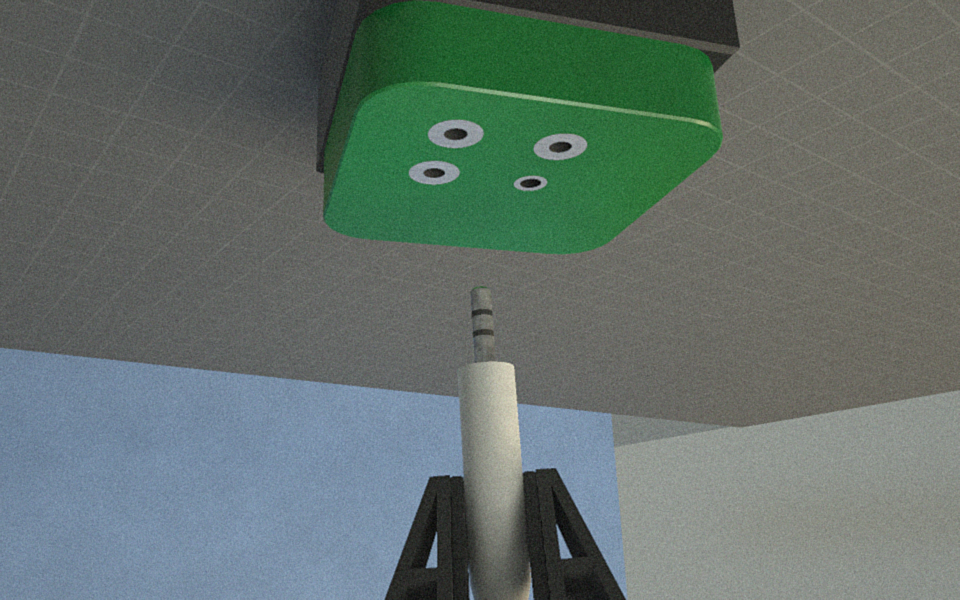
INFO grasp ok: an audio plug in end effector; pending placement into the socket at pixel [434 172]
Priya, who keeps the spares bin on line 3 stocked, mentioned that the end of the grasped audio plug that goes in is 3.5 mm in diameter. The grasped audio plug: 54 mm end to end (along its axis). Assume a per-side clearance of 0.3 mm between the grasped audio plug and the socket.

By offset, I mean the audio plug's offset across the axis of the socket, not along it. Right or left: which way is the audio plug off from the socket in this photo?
It's off to the right.
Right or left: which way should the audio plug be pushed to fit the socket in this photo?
It should be pushed to the left.
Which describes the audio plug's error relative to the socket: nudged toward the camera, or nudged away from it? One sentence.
It's nudged toward the camera.
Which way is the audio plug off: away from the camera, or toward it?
toward
